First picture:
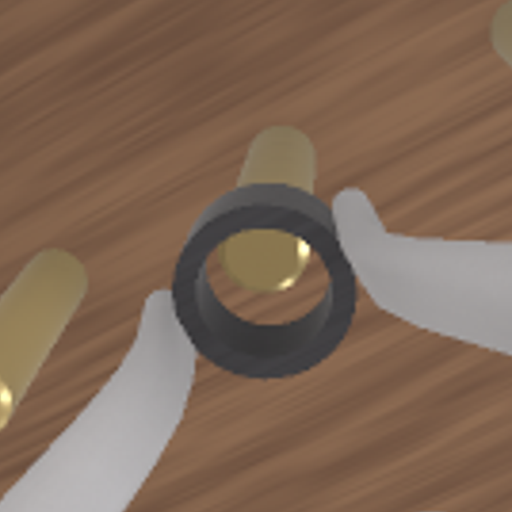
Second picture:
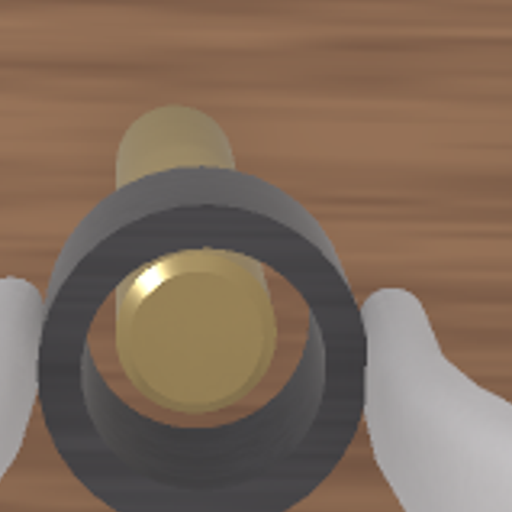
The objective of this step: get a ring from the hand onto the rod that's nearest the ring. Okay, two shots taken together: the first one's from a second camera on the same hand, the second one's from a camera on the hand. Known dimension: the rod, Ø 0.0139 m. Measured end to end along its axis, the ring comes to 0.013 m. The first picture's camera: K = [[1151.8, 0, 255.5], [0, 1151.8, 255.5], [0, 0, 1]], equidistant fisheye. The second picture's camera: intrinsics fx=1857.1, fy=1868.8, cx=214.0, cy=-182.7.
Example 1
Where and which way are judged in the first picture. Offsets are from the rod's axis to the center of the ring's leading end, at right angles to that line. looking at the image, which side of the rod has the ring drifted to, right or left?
right
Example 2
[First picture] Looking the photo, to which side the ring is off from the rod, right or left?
Right
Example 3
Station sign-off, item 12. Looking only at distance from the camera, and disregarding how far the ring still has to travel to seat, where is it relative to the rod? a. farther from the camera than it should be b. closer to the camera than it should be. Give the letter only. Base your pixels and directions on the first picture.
a
